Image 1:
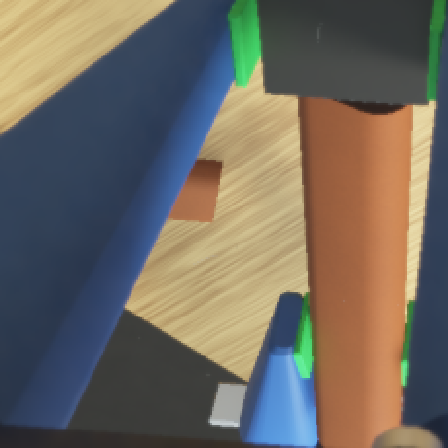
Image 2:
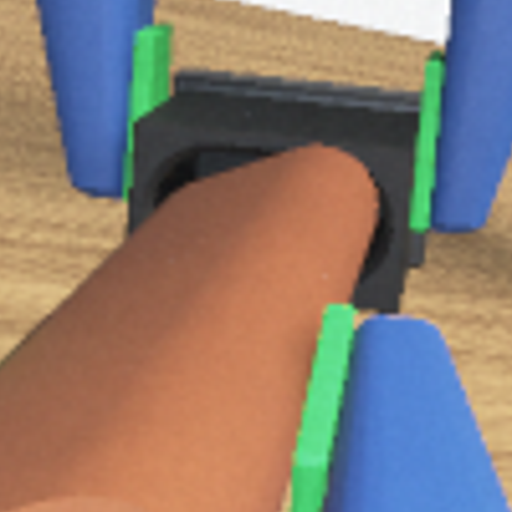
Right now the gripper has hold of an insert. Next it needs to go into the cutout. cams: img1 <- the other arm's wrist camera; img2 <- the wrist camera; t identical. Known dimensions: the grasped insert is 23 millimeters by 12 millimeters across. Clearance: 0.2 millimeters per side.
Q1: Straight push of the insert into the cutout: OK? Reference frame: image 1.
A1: No. Twist the insert 25° clockwise, as seen from its tail end. Then slide it straight in.
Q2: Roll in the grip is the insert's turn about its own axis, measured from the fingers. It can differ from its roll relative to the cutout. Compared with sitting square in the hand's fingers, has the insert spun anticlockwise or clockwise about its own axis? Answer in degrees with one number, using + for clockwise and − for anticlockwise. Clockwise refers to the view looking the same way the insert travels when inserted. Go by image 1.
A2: -25
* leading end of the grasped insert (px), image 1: (354, 82)
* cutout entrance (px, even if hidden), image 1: (354, 71)
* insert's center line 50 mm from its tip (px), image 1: (356, 268)
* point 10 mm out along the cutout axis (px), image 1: (354, 114)
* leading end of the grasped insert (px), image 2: (264, 222)
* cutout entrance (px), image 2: (267, 219)
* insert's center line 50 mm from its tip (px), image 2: (190, 333)
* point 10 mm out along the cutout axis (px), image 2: (255, 236)
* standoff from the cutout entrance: 2 mm
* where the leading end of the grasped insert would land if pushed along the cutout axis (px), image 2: (267, 218)
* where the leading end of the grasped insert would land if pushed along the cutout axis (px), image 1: (354, 71)
